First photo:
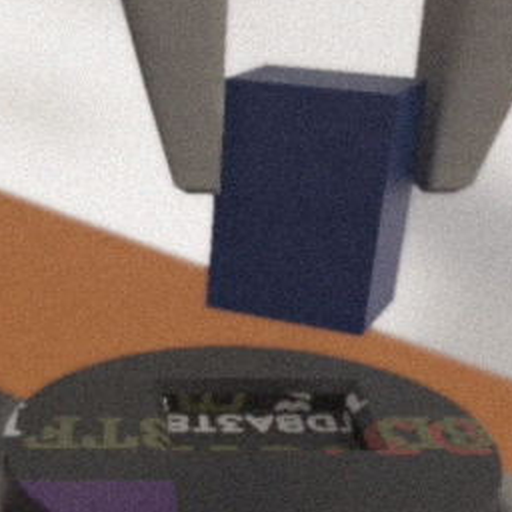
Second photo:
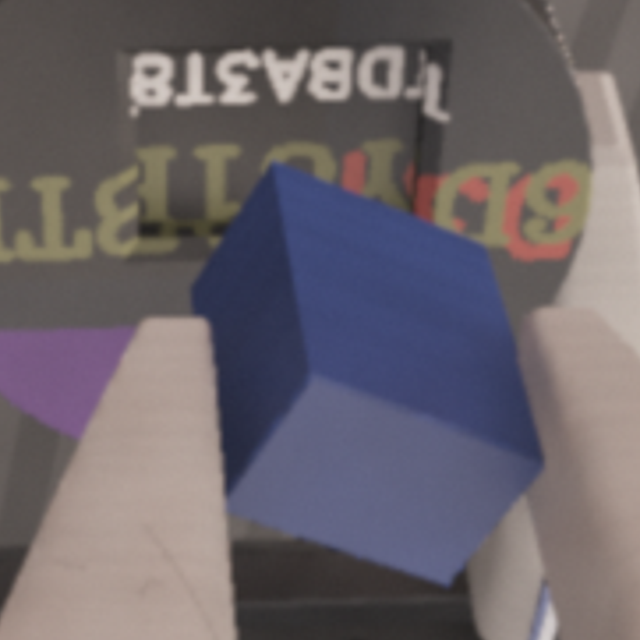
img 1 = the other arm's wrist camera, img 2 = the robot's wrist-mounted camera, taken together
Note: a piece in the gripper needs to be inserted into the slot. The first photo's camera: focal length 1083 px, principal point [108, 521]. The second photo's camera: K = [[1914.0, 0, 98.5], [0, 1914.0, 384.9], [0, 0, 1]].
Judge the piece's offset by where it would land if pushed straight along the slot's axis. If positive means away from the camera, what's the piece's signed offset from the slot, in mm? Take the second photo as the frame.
+1.3 mm
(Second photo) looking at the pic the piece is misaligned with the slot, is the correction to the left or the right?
to the left
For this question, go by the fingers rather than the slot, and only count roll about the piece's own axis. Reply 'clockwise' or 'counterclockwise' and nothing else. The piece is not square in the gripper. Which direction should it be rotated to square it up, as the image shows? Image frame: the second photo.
counterclockwise
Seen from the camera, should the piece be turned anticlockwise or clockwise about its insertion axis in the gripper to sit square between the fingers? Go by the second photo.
Anticlockwise
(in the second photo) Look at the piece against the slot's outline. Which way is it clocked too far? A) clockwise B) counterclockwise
A
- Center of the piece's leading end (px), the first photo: [300, 305]
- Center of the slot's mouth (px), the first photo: [263, 412]
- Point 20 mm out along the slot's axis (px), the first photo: [275, 264]
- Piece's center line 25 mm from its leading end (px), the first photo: [325, 94]
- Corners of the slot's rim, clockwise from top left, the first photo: [165, 382], [345, 382], [374, 444], [172, 444]
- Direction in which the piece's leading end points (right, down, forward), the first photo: [-0.02, 0.86, 0.51]
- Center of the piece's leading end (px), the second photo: [335, 264]
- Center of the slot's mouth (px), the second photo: [280, 156]
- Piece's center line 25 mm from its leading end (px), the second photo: [378, 470]
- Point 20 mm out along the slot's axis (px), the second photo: [301, 295]
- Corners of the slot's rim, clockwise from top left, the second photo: [135, 65], [433, 55], [415, 240], [139, 249]
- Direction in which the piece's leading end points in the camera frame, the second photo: [-0.03, -0.65, 0.76]
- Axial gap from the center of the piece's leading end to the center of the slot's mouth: 15.0 mm
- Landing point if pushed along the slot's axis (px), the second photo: [318, 162]
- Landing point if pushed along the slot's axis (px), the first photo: [290, 414]
